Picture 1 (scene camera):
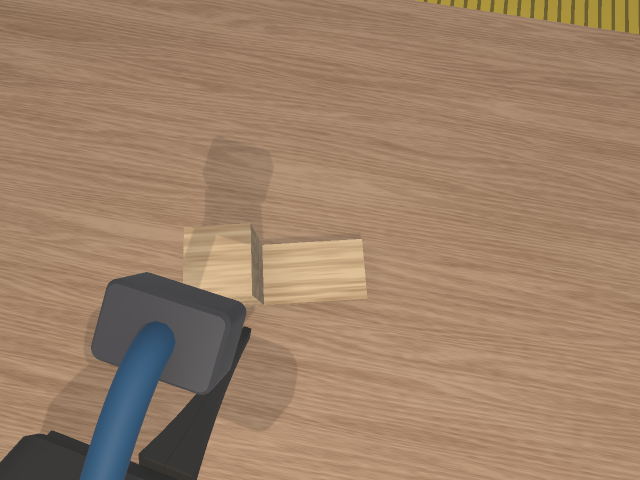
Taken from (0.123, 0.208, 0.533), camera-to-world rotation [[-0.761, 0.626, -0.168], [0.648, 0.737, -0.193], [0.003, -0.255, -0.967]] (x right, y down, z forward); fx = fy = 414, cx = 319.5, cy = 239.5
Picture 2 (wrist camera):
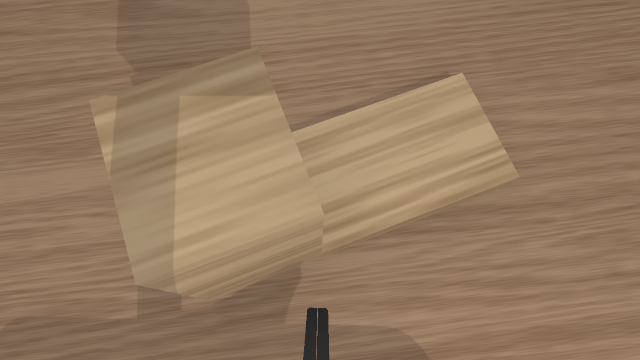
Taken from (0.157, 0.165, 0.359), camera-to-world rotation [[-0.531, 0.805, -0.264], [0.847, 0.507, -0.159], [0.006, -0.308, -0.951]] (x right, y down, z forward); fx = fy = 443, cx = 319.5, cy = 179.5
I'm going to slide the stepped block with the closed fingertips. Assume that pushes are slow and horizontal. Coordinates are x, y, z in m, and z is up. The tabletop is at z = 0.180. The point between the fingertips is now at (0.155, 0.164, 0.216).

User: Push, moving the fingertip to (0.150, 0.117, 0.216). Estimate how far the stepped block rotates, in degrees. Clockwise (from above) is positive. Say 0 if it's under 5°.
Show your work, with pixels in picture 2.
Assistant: The push goes from (317, 316) to (204, 225).
In picture 2, it goes mostly left.
The center of mass is at (272, 186). Projected to the push's height, it's at (270, 182).
The push's line passes below the center of mass.
Pushing left, below the center of mass, turns it clockwise.
Answer: 20
